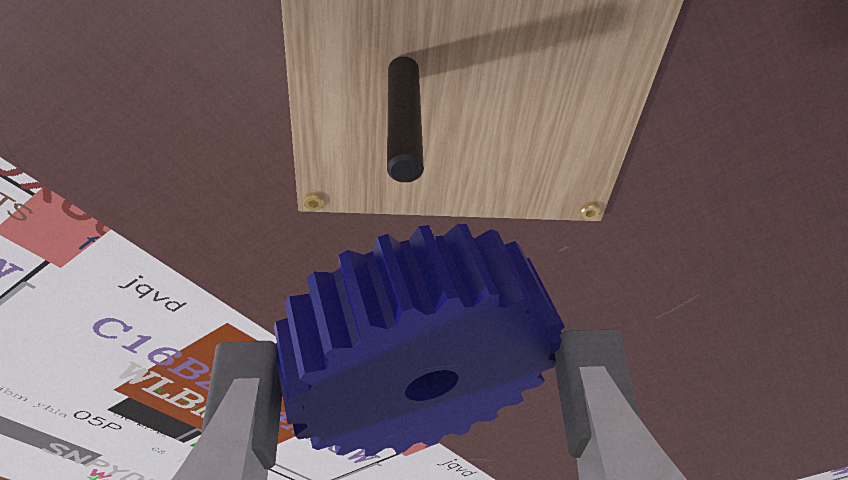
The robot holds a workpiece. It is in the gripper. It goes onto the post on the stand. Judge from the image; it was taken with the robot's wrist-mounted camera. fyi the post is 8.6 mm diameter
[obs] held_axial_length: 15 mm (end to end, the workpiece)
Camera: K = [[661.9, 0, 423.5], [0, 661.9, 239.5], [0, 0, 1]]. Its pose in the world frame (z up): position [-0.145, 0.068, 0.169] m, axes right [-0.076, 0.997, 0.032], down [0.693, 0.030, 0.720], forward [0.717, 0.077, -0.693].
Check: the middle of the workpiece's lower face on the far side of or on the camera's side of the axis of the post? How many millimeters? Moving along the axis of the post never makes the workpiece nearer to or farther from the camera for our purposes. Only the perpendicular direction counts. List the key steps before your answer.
Leading end at (408, 317), post at (405, 171)
Gap along the axis ≈ 41.7 mm
Pushed straight on, it lands at (405, 173)
Its miss has a component of 2.1 px away from the camera
Scale that way ≈ 3.31 px/mm
Offset = 2.1 / 3.31 = 0.6 mm
So: far side, 0.6 mm
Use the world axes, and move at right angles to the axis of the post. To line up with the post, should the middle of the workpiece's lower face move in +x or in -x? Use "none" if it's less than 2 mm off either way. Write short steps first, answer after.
Move right ≈ -0.1 mm, along [-0.07, 1.00, 0.00]
Move away from the camera ≈ -0.6 mm, along [1.00, 0.07, 0.00]
x: -0.1 × -0.07 + -0.6 × 1.0 = -0.6 mm
So: none
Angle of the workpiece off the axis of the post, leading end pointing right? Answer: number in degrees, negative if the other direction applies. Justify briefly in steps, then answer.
Leading end at (408, 317)
10 mm back along its center line: (423, 362)
If it were straight, that would be at (409, 362)
The difference has a component of 14.4 px right
At about 5.6 px/mm, that's 14.4 / 5.6 = 2.6 mm
Its rear end leans asin(2.6 / 10) = 15° that way, so its leading end points left
So: -15
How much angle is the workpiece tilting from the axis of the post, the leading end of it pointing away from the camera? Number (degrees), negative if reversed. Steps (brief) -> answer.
Leading end at (408, 317)
10 mm back along its center line: (423, 362)
If it were straight, that would be at (409, 362)
The difference has a component of 1.7 px away from the camera
At about 3.14 px/mm, that's 1.7 / 3.14 = 0.5 mm
Its rear end leans asin(0.5 / 10) = 3° that way, so its leading end points towards the camera
So: -3
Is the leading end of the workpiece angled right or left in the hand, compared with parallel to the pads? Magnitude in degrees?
left, 15 degrees
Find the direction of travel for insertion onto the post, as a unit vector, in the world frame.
[0.00, 0.00, -1.00]
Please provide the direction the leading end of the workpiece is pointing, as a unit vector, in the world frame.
[-0.04, -0.26, -0.96]
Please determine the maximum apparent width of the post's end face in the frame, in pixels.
29 px
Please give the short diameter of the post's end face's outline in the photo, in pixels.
22 px
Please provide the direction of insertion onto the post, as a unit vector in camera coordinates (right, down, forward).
[-0.03, -0.72, 0.69]
